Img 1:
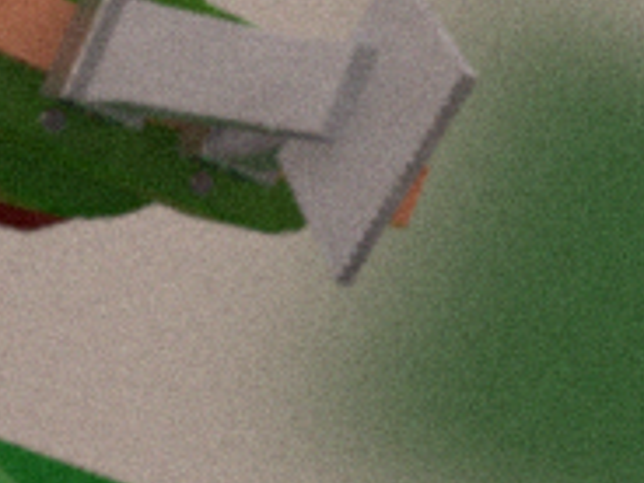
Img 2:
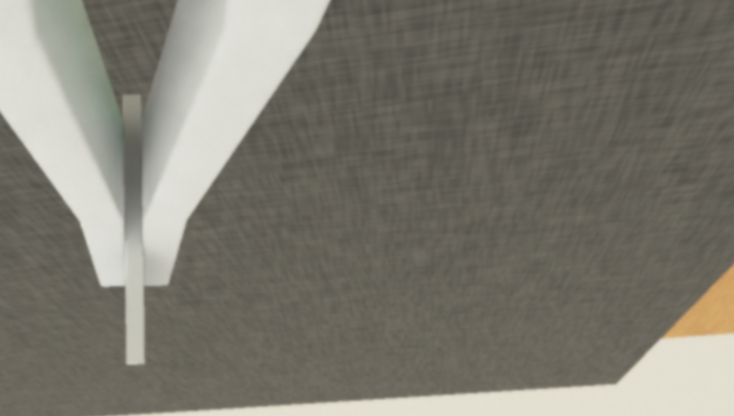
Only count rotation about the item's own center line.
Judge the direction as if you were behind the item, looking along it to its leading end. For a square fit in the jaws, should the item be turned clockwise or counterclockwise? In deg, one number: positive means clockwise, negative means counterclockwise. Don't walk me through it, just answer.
0
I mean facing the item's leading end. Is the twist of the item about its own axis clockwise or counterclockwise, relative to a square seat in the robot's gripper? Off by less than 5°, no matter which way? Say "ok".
ok
